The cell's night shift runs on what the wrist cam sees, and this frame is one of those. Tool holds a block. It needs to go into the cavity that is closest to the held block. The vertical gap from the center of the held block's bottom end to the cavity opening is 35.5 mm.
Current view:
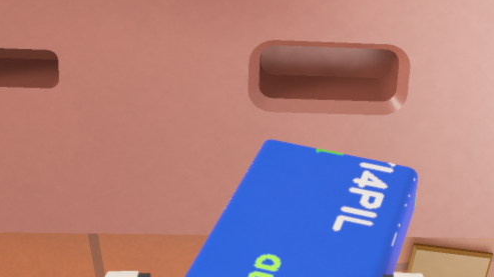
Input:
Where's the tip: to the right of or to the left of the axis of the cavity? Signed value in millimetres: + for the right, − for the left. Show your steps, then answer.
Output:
Tip at (338, 176), cavity at (329, 78)
Gap along the axis ≈ 35.5 mm
Pushed straight in, it lands at (330, 63)
Its miss has a component of 2.0 px to the right
Scale that way ≈ 5.91 px/mm
Offset = 2.0 / 5.91 = 0.3 mm
Answer: 0.3

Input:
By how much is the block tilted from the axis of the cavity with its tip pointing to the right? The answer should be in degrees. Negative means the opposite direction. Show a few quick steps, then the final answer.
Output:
Tip at (338, 176)
10 mm back along its center line: (316, 224)
If it were straight, that would be at (341, 218)
The difference has a component of 25.1 px to the left
At about 7.95 px/mm, that's 25.1 / 7.95 = 3.2 mm
Its rear end leans asin(3.2 / 10) = 19° that way, so its tip points to the right
Answer: 19

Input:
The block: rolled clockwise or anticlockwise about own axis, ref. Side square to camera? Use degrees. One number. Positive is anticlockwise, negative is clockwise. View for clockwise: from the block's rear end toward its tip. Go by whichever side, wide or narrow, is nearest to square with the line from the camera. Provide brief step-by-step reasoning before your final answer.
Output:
Across its tip, its midline runs from (262, 160) to (416, 192)
Square to the camera, that would run from (265, 143) to (411, 209)
So it's rolled about 16° anticlockwise
Answer: 16

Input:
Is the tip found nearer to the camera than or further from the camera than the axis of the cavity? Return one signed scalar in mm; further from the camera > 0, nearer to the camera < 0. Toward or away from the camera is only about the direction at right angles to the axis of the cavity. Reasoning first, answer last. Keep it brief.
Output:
Tip at (338, 176), cavity at (329, 78)
Gap along the axis ≈ 35.5 mm
Pushed straight in, it lands at (330, 63)
Its miss has a component of 14.4 px nearer to the camera
Scale that way ≈ 5.3 px/mm
Offset = 14.4 / 5.3 = 2.7 mm
Answer: -2.7

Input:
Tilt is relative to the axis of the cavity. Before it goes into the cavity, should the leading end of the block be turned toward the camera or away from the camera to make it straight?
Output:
away

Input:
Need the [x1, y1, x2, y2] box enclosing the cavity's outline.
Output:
[257, 49, 401, 106]

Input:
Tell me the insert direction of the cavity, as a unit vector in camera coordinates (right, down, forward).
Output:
[-0.11, -0.36, 0.93]
